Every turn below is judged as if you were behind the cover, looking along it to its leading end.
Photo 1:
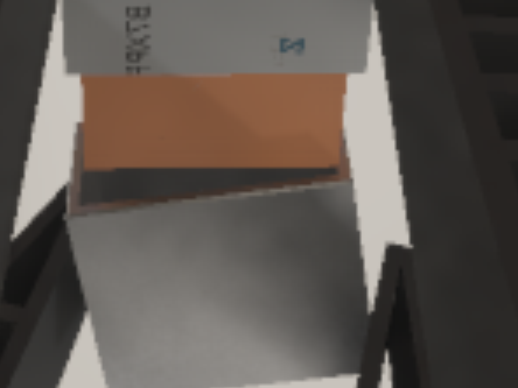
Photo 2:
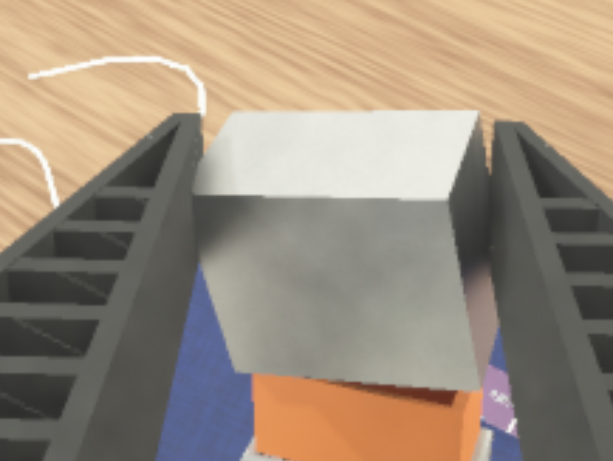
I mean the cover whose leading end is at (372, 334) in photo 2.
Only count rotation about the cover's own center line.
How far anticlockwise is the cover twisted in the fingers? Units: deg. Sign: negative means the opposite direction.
-15.9
